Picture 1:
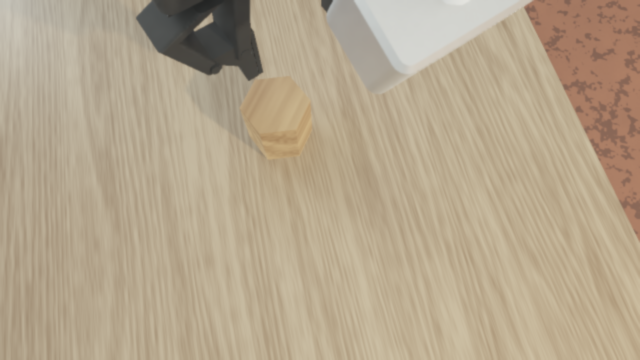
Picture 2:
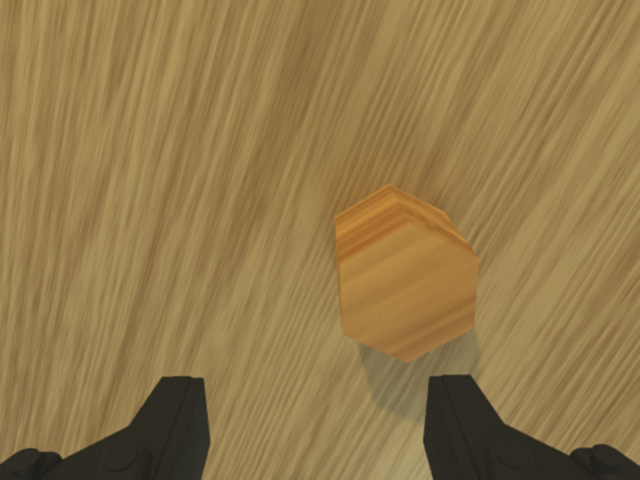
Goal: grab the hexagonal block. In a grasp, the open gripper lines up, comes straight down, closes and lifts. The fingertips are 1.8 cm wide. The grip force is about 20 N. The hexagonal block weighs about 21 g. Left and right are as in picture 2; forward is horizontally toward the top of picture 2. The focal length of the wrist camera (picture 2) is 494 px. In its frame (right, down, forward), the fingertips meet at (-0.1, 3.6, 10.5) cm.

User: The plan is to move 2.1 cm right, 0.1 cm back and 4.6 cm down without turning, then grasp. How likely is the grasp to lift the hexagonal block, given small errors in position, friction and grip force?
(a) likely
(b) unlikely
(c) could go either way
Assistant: a
